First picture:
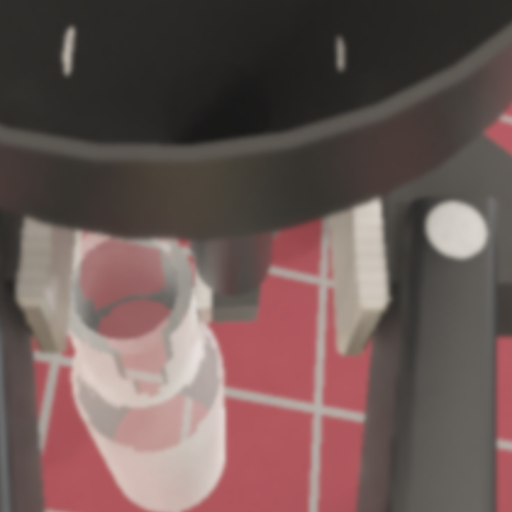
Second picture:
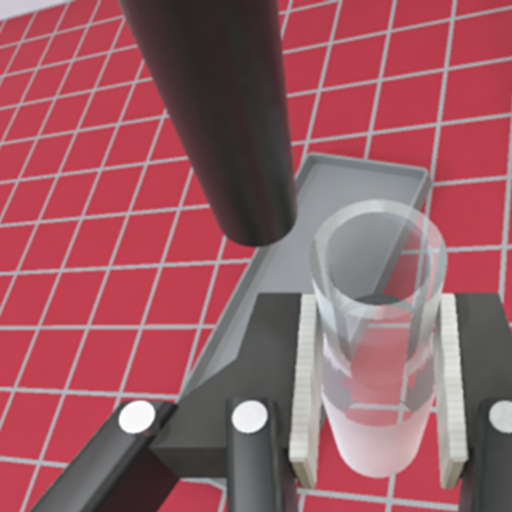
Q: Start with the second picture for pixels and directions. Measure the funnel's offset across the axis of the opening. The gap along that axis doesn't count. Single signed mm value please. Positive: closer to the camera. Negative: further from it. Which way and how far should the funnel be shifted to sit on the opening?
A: 3.3
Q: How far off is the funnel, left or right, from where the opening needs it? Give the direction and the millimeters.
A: 14.8 mm left
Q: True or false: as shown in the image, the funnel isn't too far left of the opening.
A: False
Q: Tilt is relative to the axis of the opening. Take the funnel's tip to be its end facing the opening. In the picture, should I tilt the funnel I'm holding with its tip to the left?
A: No
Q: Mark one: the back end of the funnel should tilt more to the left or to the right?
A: left
